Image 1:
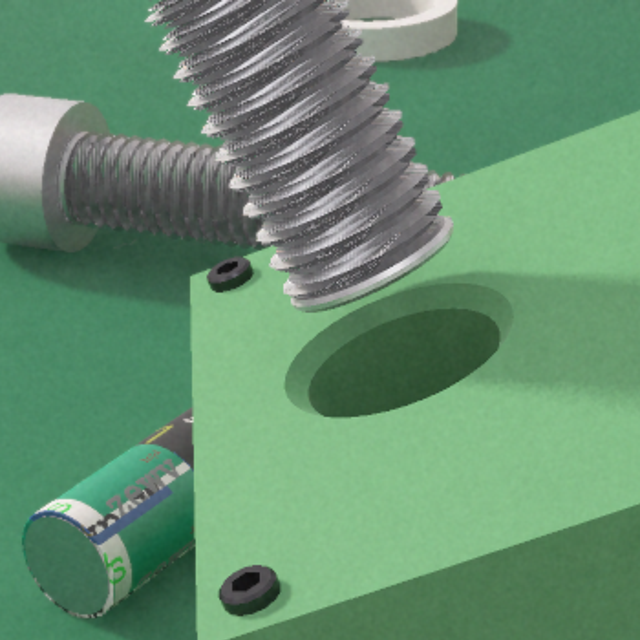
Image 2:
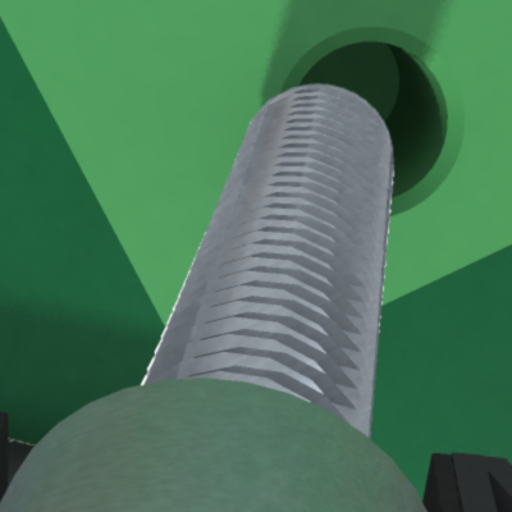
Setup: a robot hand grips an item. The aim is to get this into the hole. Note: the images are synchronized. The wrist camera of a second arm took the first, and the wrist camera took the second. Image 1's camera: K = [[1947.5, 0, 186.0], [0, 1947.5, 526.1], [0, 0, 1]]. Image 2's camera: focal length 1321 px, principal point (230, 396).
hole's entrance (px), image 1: (396, 348)
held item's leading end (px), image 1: (374, 270)
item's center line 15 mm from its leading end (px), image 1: (313, 146)
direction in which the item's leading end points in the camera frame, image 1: [0.46, 0.83, 0.30]
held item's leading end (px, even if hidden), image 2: (319, 155)
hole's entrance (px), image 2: (369, 125)
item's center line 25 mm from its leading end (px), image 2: (302, 223)
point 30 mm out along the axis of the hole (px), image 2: (391, 156)
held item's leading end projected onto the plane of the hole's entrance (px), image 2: (317, 149)
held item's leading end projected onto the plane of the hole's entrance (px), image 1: (392, 316)

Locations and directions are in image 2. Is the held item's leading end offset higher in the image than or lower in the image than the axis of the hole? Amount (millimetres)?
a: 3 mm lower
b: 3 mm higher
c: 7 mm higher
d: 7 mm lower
a

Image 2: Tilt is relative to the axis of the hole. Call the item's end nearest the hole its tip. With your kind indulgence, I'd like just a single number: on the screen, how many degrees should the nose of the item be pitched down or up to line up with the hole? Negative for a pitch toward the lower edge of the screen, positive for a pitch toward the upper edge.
-10°

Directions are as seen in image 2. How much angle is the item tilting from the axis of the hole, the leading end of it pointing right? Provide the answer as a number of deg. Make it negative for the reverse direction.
7

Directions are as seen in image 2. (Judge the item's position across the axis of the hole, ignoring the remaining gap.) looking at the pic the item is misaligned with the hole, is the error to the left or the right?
to the left

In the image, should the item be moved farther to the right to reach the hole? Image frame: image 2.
Yes
